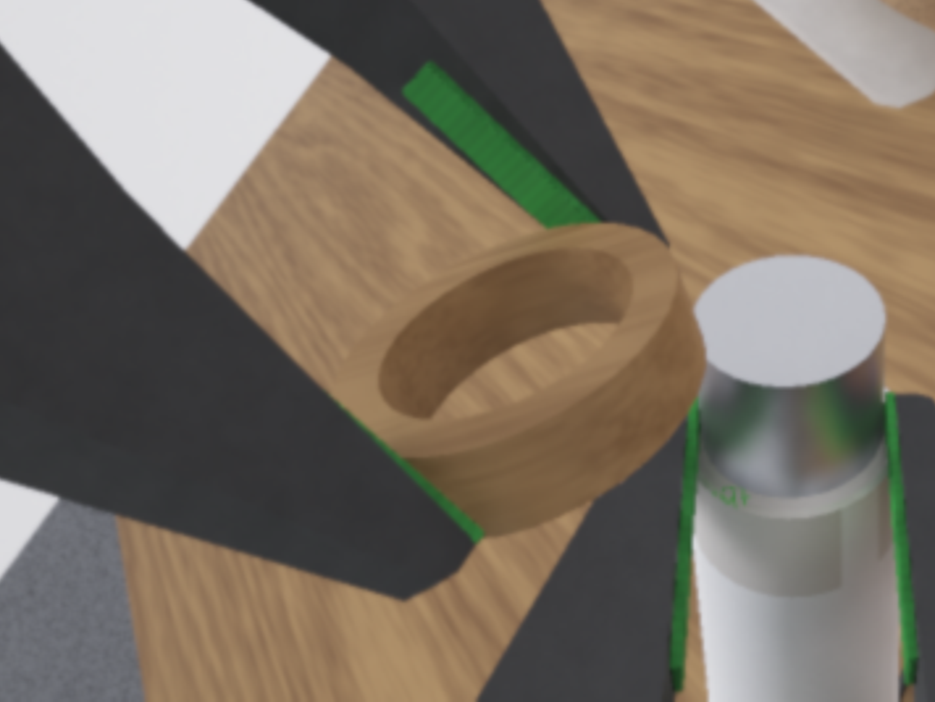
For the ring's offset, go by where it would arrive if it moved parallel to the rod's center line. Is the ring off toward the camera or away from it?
toward
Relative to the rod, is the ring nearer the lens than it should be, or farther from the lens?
Nearer
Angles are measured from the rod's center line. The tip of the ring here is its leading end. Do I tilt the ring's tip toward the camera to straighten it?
No.
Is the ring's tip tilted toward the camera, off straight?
Yes.
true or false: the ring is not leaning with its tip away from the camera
true
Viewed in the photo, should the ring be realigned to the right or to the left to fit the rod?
Right
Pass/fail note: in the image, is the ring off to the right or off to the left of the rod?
Off to the left
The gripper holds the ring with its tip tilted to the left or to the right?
The tip is tilted to the right.
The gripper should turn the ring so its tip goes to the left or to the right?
So the tip goes to the left.
